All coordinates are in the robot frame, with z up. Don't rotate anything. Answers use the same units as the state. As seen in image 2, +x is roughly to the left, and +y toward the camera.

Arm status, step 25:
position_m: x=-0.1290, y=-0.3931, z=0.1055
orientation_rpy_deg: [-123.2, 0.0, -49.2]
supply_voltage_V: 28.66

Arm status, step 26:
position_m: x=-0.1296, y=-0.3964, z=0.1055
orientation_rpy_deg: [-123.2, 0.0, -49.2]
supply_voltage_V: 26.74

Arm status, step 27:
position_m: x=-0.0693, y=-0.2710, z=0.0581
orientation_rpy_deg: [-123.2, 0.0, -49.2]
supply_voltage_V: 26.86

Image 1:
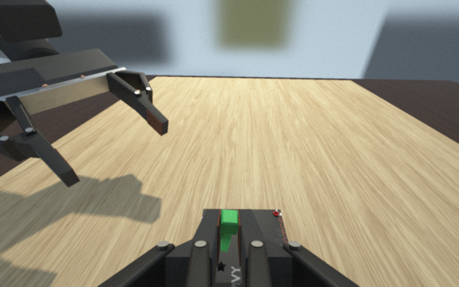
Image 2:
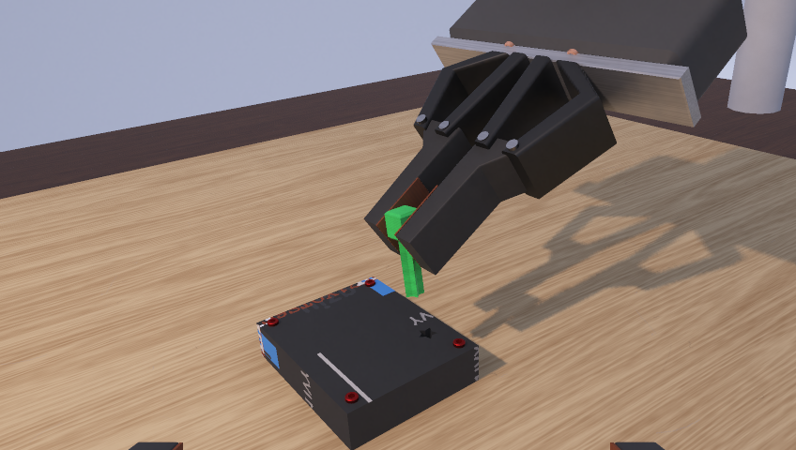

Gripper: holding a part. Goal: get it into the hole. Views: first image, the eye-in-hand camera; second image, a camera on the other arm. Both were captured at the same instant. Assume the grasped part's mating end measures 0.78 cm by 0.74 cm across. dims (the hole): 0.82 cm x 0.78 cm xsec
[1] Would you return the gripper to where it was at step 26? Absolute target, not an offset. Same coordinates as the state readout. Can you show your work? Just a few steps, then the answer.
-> Now at x=-0.0693, y=-0.2710, z=0.0581
Move by x=-0.0603, y=-0.1254, z=0.0474
x: -0.0693 - 0.0603 = -0.1296
y: -0.2710 - 0.1254 = -0.3964
z: 0.0581 + 0.0474 = 0.1055
=> x=-0.1296, y=-0.3964, z=0.1055
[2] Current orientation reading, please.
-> [-123.2, 0.0, -49.2]
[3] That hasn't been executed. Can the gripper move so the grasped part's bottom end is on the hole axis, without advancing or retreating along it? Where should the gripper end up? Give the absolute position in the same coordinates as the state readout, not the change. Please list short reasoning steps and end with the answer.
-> Now at x=-0.0693, y=-0.2710, z=0.0581
Move by x=-0.0045, y=-0.0006, z=0.0000
x: -0.0693 - 0.0045 = -0.0738
y: -0.2710 - 0.0006 = -0.2716
z: 0.0581 + 0.0000 = 0.0581
=> x=-0.0738, y=-0.2716, z=0.0581
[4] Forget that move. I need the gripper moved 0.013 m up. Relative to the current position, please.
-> x=0.0000, y=0.0000, z=0.0130
